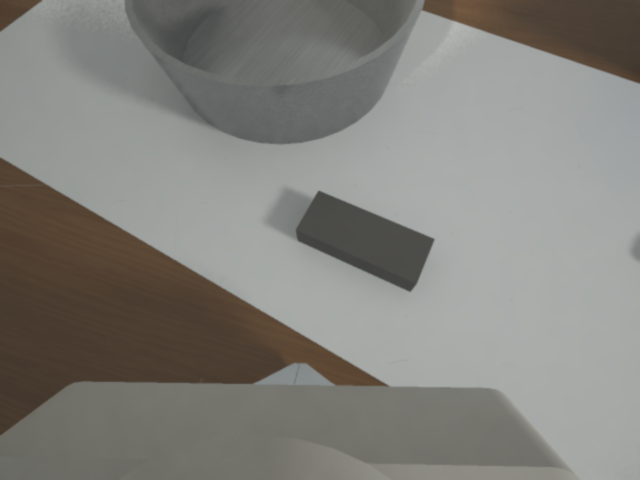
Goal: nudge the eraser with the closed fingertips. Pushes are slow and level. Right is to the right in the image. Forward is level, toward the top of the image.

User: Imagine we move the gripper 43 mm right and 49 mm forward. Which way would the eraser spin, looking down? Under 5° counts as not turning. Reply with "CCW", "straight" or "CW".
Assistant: CCW

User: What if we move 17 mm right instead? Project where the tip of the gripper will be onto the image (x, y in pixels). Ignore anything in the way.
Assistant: [344, 369]
